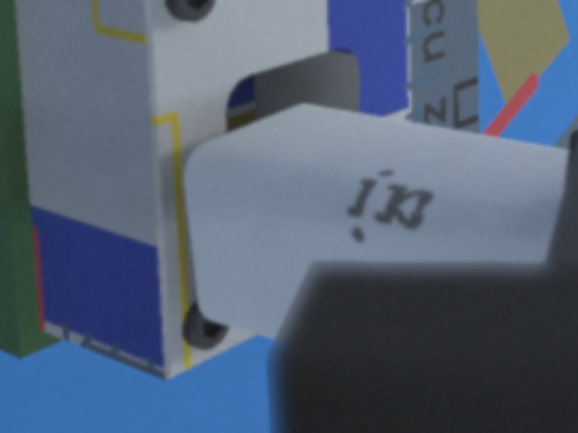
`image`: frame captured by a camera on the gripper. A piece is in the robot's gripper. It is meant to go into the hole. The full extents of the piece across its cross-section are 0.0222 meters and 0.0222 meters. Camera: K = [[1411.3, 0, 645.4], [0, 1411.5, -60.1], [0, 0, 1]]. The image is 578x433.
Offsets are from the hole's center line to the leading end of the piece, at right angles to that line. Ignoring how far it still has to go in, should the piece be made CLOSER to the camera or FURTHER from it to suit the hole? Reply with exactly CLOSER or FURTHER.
FURTHER

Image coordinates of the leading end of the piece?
(262, 209)

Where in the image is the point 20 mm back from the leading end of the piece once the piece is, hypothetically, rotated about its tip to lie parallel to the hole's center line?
(384, 244)

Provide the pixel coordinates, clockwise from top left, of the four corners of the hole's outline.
(223, 82), (358, 42), (362, 204), (232, 262)

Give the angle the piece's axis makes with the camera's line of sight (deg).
46°

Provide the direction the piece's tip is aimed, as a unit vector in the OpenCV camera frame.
[-0.85, -0.07, 0.52]

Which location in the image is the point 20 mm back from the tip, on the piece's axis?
(385, 237)

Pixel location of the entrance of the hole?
(297, 147)

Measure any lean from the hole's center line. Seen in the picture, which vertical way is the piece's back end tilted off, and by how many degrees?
Up, 2°

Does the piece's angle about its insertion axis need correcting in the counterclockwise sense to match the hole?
No.

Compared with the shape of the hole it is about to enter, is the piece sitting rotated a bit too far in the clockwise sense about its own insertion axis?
No

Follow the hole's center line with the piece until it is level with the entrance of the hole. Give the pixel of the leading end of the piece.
(246, 204)

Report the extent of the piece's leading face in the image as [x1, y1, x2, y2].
[180, 96, 333, 330]

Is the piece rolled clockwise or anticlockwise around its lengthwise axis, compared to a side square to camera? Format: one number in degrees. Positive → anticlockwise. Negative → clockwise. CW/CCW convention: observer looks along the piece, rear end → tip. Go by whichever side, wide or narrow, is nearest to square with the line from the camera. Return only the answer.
30

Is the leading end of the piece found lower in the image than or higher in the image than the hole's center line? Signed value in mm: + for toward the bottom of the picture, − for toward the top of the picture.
8

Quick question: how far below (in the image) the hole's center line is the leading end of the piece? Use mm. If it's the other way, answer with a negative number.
8
